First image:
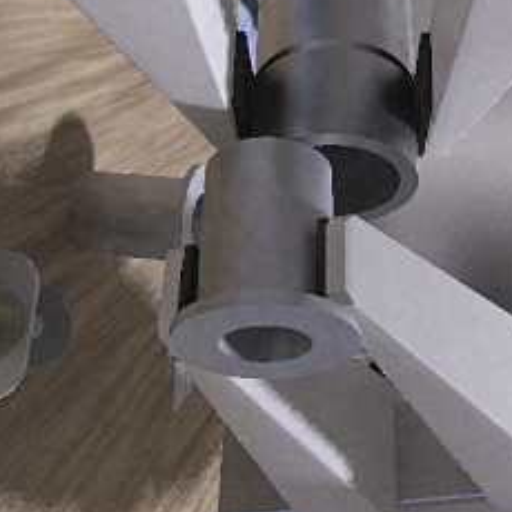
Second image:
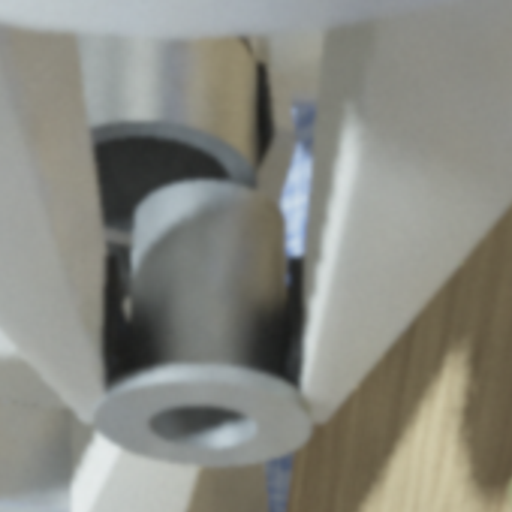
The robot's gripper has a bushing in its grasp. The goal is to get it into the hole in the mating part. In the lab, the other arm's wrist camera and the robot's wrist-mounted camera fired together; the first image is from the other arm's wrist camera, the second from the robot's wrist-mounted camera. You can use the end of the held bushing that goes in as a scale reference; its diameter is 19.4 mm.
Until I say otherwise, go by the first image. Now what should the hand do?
Move the bushing 10 mm right and 3 mm away from the camera. Then guide it straight in.
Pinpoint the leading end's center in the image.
(268, 173)
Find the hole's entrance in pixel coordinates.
(333, 182)
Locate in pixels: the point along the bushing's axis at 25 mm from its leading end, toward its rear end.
(266, 323)
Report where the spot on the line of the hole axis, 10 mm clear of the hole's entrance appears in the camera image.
(332, 238)
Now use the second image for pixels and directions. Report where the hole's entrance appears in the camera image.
(147, 188)
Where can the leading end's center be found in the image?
(211, 224)
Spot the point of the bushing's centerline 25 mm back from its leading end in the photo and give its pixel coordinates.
(203, 403)
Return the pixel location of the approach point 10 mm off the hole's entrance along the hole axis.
(145, 259)
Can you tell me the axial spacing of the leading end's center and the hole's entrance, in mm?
1 mm
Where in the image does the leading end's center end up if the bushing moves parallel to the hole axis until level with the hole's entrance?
(211, 220)
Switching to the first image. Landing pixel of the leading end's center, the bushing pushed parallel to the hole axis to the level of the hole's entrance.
(268, 169)
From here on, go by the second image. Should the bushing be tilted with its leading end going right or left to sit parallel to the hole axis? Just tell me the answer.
Left
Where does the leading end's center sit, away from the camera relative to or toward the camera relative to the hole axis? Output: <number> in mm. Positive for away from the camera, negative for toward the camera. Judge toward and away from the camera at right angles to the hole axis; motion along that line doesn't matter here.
+7
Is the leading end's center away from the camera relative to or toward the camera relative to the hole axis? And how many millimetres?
Away, 7 mm
